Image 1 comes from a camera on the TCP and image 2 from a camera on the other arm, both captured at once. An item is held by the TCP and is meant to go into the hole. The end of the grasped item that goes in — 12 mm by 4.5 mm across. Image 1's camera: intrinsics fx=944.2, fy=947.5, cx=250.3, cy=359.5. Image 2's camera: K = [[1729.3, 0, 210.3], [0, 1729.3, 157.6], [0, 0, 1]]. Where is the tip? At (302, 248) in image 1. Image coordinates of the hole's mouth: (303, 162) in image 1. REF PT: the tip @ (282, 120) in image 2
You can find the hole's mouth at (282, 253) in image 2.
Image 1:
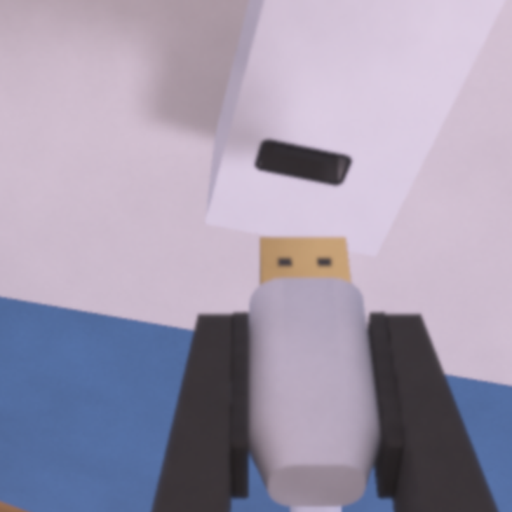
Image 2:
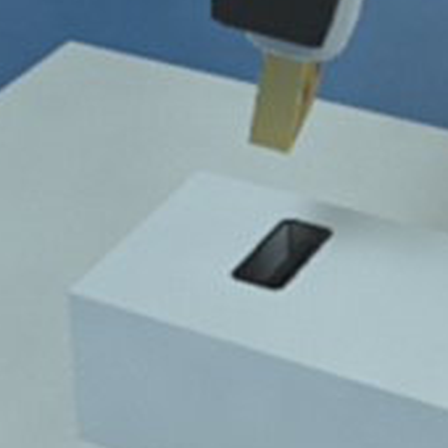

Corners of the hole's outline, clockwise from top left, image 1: (266, 141), (348, 158), (338, 182), (258, 166)
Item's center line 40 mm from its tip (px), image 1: (316, 478)
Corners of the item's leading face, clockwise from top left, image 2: (276, 86), (316, 97), (288, 156), (246, 144)
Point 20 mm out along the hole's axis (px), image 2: (283, 92)
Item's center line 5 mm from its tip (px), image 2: (289, 80)
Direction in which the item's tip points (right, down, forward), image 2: [-0.13, 0.81, 0.58]
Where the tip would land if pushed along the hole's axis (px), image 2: (282, 254)
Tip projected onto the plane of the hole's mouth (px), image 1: (304, 162)
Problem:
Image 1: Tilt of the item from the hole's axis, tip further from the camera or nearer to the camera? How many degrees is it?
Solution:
Further, 10 degrees
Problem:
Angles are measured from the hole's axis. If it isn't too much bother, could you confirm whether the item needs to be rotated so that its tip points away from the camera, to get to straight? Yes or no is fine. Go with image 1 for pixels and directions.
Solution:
No
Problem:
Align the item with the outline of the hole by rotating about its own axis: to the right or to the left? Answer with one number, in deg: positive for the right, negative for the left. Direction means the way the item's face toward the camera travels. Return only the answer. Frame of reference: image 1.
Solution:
13
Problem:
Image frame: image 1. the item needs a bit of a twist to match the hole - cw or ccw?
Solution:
cw
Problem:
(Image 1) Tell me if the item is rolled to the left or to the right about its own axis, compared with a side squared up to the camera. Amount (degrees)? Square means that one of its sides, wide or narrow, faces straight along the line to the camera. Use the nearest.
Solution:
Right, 5 degrees
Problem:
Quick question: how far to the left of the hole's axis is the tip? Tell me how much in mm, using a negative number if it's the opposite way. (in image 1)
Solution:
-0.3
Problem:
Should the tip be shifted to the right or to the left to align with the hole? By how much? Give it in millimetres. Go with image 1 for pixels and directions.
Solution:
Left, 0.3 mm
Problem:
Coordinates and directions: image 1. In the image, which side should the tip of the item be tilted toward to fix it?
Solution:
Right
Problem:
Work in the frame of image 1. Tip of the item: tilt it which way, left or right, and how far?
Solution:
3° to the right
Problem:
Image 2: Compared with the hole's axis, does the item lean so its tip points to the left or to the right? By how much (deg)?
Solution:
Left, 9 degrees
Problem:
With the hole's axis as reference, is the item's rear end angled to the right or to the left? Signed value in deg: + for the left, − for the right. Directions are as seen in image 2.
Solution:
-9
